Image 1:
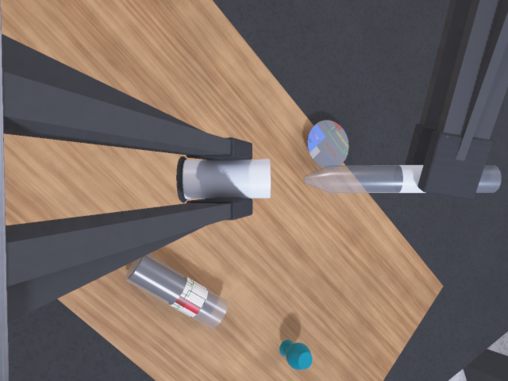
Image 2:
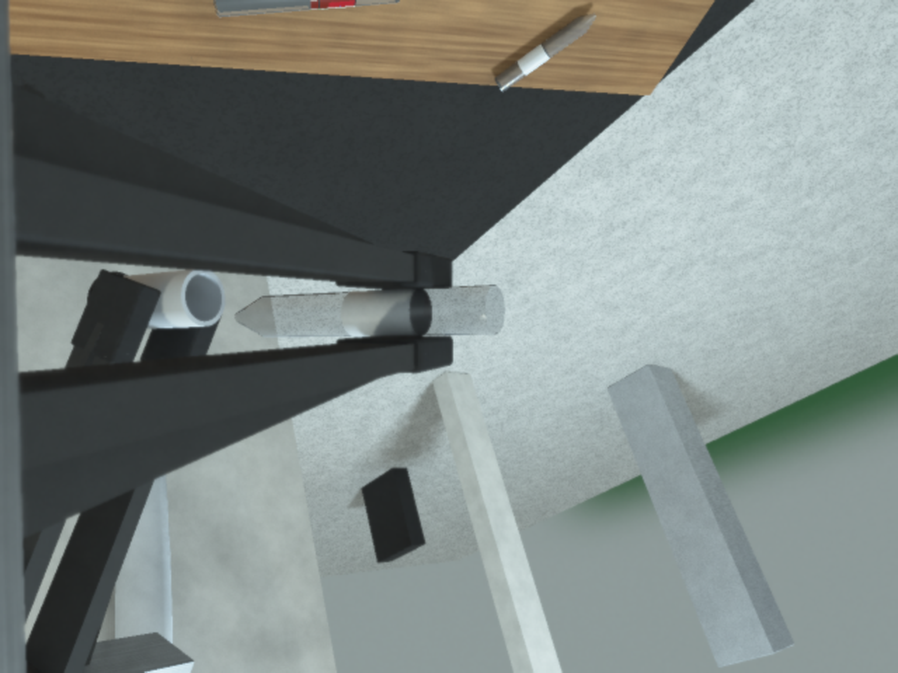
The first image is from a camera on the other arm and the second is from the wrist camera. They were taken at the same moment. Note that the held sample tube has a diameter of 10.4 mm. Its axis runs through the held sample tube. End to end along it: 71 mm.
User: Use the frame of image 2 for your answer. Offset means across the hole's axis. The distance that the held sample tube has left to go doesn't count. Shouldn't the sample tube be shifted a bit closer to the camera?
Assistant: No

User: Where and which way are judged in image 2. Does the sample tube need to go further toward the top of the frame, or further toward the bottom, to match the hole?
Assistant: Further toward the top
